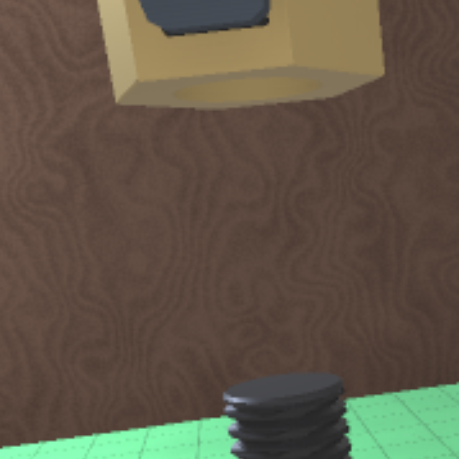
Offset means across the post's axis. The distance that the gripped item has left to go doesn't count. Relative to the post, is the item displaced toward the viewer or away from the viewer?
Toward the viewer
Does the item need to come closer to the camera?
No.
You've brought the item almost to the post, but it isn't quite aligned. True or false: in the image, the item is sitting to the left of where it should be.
False
